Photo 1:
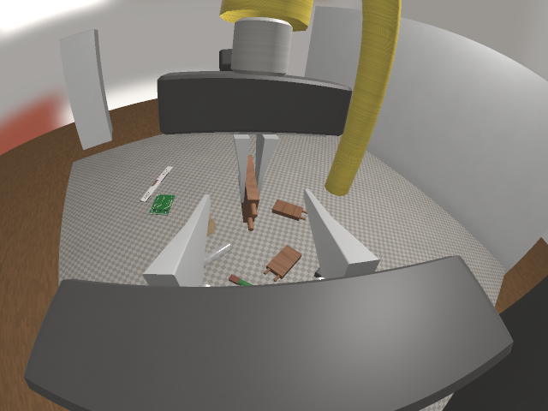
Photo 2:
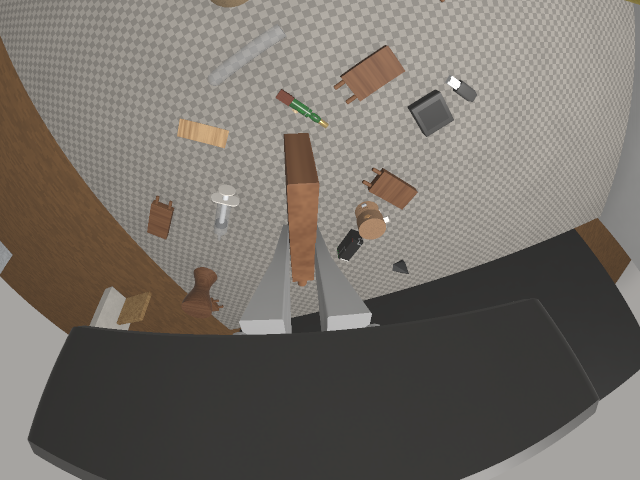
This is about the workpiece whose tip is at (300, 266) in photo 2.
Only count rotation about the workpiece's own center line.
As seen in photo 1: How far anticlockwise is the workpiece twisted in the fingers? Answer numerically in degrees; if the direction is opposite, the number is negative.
-3
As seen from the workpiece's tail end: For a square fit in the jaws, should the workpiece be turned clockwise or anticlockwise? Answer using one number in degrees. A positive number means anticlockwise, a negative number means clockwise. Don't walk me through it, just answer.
-3
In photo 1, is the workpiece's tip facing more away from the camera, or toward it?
Toward
